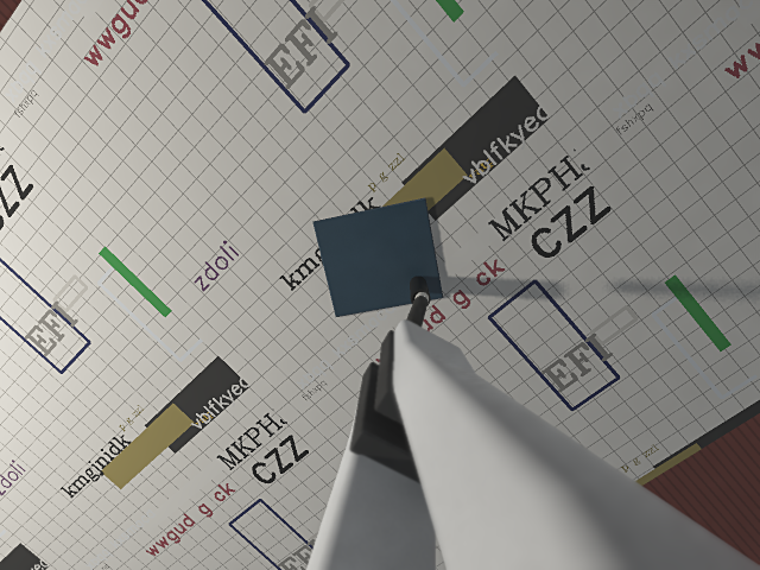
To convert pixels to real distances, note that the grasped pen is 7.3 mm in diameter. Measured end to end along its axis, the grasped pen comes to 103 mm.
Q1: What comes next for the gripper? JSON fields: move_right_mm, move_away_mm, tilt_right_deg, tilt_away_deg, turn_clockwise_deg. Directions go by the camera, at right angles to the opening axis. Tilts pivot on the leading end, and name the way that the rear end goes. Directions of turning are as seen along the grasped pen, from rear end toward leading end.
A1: {"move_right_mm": -1.0, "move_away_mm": 4.5, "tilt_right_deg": 6, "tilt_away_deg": 3, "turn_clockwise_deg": 0}
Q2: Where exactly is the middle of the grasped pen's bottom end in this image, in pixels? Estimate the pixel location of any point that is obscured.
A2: [422, 298]
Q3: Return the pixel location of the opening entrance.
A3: [420, 299]
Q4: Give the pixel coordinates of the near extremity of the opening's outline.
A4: [419, 291]
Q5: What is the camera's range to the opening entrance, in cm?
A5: 22.3 cm
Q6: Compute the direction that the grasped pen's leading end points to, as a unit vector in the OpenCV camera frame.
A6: [0.19, -0.18, 0.96]
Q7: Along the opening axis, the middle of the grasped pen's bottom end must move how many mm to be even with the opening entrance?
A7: Unclear from this far: probably 3 to 26 mm. A closer look would help.
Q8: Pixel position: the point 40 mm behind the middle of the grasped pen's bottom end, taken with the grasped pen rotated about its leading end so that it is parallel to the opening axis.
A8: [426, 321]
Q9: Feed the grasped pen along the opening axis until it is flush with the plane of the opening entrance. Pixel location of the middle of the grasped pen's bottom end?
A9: [421, 291]
